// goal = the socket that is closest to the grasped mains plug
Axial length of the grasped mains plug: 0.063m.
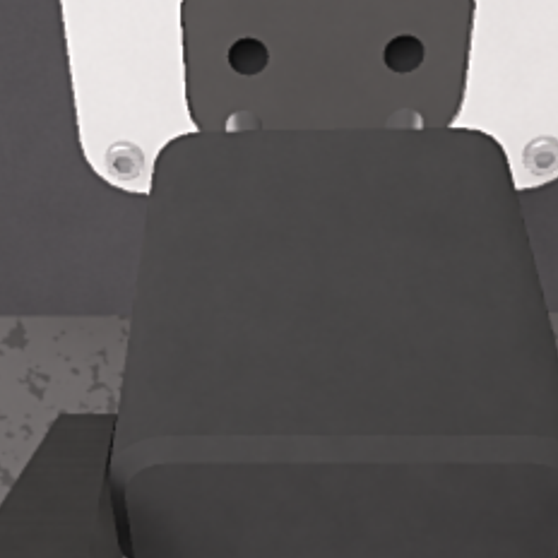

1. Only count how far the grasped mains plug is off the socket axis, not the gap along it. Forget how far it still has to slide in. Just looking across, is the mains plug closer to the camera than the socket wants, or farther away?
farther away

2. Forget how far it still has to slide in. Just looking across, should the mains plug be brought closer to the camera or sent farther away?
closer

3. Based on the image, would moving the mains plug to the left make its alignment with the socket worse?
Yes

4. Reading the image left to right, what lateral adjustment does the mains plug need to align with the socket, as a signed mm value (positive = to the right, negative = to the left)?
+0.7 mm

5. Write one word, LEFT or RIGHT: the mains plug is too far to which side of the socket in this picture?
LEFT
